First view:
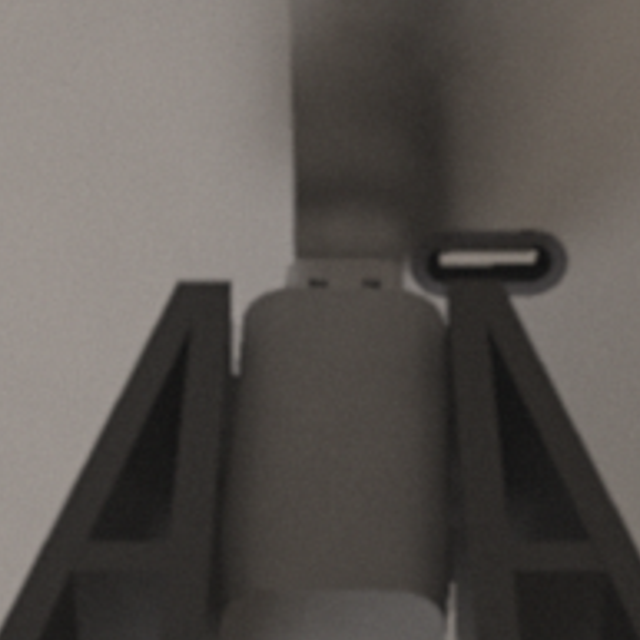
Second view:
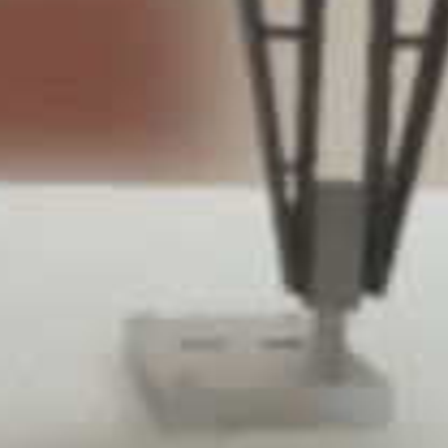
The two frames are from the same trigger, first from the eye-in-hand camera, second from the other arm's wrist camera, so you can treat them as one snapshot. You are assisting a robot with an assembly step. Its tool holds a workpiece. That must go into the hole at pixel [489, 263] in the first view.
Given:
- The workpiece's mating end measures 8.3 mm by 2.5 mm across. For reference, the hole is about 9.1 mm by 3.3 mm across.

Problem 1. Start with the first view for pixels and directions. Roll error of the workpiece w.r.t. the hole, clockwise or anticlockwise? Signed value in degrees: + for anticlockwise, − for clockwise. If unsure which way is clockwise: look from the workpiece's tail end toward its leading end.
0

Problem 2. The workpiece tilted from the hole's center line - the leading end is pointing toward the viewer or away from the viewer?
Toward

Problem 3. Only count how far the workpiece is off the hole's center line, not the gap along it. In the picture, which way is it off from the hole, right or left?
left

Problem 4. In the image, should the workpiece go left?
No

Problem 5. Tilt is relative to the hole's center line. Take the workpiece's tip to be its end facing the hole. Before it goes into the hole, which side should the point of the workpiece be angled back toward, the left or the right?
It should be angled back toward the left.

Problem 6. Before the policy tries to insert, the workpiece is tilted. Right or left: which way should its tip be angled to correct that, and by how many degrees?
Left, 4 degrees
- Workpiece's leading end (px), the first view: (345, 271)
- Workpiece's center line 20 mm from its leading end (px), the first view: (339, 452)
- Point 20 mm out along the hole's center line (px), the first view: (520, 423)
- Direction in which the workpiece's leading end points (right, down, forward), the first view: [0.02, -0.55, 0.84]
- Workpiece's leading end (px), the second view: (328, 340)
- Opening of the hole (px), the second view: (284, 343)
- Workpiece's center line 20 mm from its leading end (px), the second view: (335, 252)
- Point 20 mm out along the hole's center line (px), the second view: (286, 255)
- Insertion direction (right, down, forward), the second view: [-0.02, 1.00, 0.07]
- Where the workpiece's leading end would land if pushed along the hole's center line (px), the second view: (328, 342)
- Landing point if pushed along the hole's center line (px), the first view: (345, 268)

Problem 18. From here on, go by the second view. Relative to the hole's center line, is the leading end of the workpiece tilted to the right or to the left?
Left
